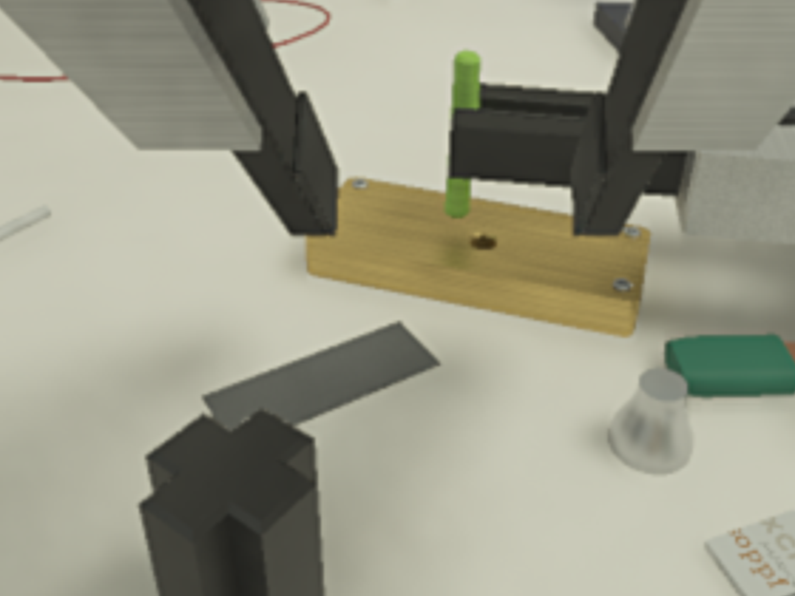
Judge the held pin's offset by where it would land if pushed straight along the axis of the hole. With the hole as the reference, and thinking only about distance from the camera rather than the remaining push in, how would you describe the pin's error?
Further from the camera than the target
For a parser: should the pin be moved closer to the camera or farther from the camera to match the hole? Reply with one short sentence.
It should be moved closer to the camera.
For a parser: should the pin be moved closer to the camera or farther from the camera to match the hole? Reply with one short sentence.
It should be moved closer to the camera.
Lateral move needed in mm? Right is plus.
8 mm
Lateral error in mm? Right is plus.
-8 mm
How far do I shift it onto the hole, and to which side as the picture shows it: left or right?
8 mm to the right
